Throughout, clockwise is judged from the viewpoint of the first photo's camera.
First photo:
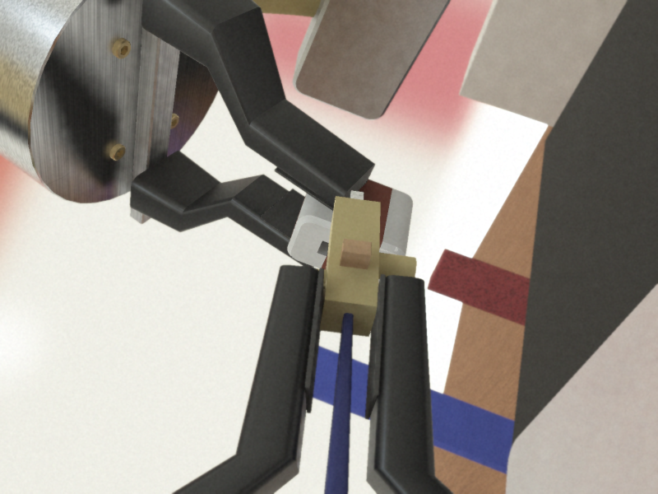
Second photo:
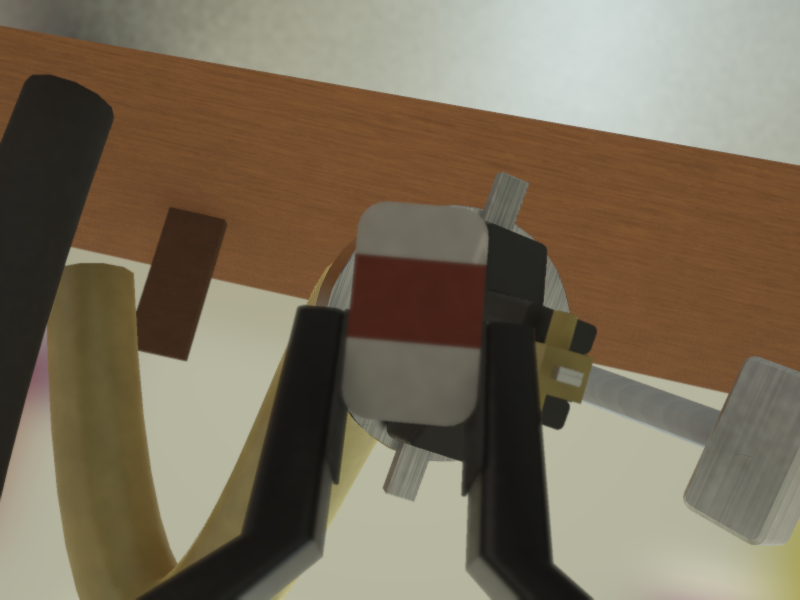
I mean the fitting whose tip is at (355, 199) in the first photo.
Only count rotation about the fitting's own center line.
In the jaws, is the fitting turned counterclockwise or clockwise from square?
clockwise
